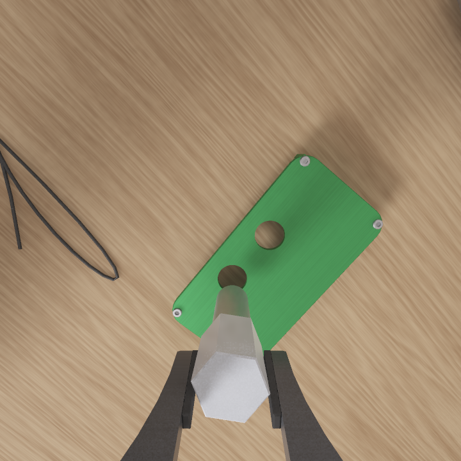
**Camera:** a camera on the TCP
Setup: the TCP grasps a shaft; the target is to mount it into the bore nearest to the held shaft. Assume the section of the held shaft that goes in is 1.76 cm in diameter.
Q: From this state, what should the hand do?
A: Tilt the shaft's back end 7° away from the camera, pivoting on its tip. Shift the shaft 5.1 mm toward the camera. Then slide it straight in.
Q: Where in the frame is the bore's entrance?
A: [232, 278]
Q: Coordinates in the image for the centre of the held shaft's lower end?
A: [232, 300]
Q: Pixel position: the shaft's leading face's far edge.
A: [232, 315]
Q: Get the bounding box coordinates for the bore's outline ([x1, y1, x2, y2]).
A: [217, 264, 247, 292]
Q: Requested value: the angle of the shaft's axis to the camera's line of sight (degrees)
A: 18°
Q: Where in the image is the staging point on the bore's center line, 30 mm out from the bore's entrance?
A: [232, 299]
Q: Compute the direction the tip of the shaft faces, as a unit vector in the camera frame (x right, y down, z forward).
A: [0.01, -0.10, 0.99]
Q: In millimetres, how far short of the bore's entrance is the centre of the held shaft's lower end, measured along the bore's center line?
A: 20.0 mm
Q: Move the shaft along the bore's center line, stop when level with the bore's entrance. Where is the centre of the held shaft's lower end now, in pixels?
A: [232, 286]
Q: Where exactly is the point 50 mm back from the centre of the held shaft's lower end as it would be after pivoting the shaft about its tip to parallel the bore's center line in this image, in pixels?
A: [232, 352]
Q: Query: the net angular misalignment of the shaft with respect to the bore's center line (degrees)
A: 7°
